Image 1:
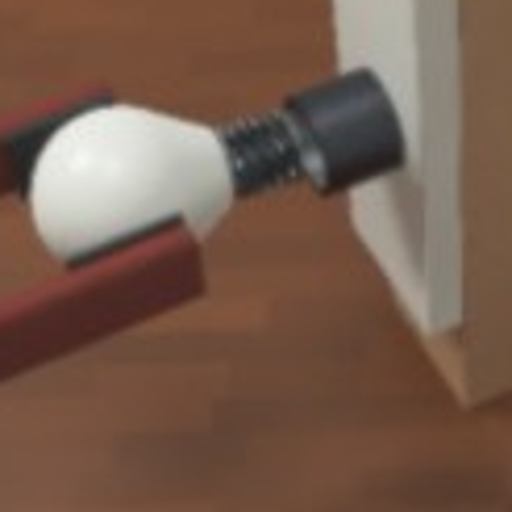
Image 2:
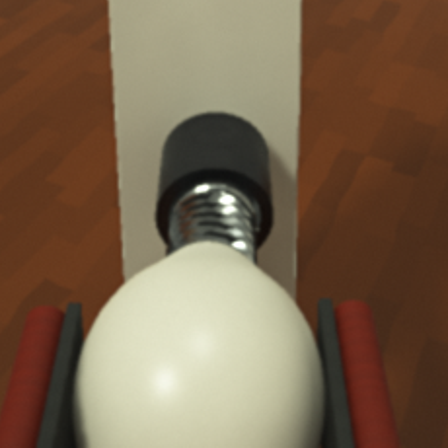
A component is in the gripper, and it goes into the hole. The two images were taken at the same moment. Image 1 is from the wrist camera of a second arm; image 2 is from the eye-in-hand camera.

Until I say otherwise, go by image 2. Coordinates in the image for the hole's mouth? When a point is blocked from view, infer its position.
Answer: (214, 217)
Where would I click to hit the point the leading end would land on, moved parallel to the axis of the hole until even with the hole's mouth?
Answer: (214, 206)
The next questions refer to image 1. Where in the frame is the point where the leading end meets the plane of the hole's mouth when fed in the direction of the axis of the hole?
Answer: (306, 139)
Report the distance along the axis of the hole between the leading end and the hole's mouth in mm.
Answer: 2.8 mm
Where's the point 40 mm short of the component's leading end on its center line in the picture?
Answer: (76, 210)
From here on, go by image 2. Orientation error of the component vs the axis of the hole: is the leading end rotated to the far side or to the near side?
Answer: Far side
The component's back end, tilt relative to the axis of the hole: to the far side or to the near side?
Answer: Near side
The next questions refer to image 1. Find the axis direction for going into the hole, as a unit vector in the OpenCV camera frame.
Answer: [0.90, -0.37, 0.23]
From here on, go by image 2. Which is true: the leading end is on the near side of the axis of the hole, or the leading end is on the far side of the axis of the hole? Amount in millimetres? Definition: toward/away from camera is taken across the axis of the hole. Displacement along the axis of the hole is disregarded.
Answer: Near side, 2.2 mm
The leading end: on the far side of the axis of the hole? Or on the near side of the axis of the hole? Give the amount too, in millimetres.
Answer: Near side, 2.2 mm
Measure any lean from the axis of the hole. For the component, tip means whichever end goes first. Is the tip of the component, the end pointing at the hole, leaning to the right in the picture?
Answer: Yes
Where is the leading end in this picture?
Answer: (214, 219)
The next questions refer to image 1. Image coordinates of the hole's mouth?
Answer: (306, 147)
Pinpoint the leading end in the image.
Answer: (292, 145)
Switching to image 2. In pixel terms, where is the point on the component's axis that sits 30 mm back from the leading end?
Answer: (200, 378)
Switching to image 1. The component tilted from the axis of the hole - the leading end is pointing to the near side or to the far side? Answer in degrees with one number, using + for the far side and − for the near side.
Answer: 1.4
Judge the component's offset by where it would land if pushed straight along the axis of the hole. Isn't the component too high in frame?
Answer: Yes
